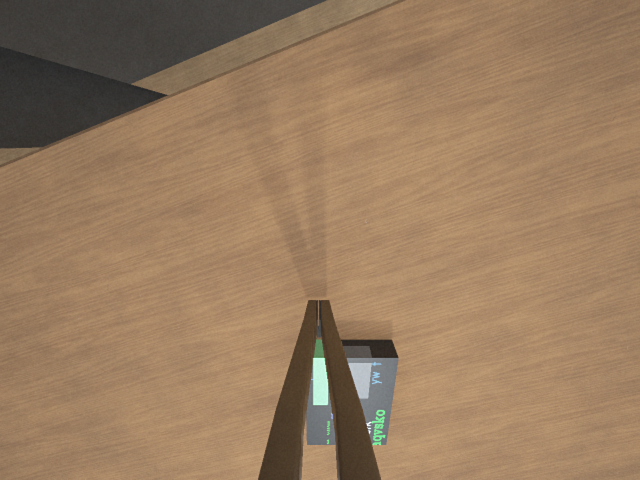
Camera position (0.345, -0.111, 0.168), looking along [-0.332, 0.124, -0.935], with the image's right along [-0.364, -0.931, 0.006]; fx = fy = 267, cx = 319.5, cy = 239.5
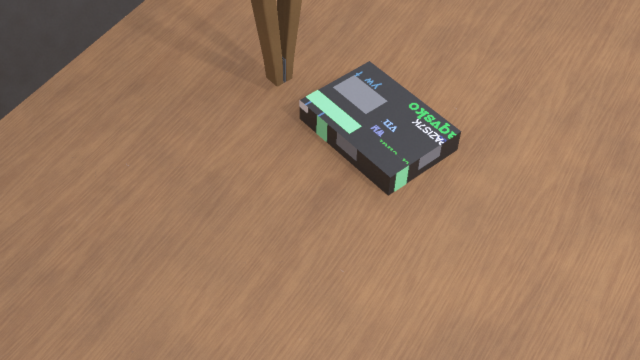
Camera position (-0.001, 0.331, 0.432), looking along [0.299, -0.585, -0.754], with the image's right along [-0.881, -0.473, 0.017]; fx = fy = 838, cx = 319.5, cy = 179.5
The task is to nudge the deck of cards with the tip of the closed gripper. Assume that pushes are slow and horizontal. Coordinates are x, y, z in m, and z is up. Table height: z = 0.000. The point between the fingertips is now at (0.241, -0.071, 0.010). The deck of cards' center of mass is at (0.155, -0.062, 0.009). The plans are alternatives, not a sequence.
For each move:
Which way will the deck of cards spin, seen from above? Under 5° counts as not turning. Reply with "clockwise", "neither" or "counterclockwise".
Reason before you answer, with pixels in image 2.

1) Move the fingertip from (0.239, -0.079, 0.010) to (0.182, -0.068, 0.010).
Center of mass: (378, 124)
Path: (287, 72) to (347, 106)
Looking along the push, its line passes 0.001 m left of the center of mass.
That leaves almost no lever to turn it.
Answer: neither

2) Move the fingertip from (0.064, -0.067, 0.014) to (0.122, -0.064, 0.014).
Center of mass: (378, 124)
Path: (502, 162) to (422, 136)
Looking along the push, its line passes 0.001 m left of the center of mass.
That leaves almost no lever to turn it.
Answer: neither

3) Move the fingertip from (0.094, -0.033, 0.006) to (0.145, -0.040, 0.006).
Center of mass: (378, 124)
Path: (440, 187) to (377, 153)
Looking along the push, its line passes 0.021 m left of the center of mass.
Pushing on the left turns it clockwise.
Answer: clockwise

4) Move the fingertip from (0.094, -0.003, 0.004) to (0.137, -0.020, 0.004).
Center of mass: (378, 124)
Path: (422, 219) to (374, 178)
Looking along the push, its line passes 0.033 m left of the center of mass.
Pushing on the left turns it clockwise.
Answer: clockwise

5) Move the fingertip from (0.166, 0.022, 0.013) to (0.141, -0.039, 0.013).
Center of mass: (378, 124)
Path: (308, 195) to (381, 149)
Looking along the push, its line passes 0.021 m right of the center of mass.
Pushing on the right turns it counterclockwise.
Answer: counterclockwise

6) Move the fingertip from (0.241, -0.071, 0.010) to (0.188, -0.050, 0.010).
Center of mass: (378, 124)
Path: (279, 77) to (329, 119)
Looking along the push, its line passes 0.023 m right of the center of mass.
Pushing on the right turns it counterclockwise.
Answer: counterclockwise

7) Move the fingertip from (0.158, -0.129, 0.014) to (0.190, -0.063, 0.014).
Center of mass: (378, 124)
Path: (413, 64) to (335, 103)
Looking along the push, its line passes 0.032 m right of the center of mass.
Pushing on the right turns it counterclockwise.
Answer: counterclockwise

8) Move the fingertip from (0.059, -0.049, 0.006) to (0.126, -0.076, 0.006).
Center of mass: (378, 124)
Path: (499, 191) to (422, 131)
Looking along the push, its line passes 0.023 m right of the center of mass.
Pushing on the right turns it counterclockwise.
Answer: counterclockwise
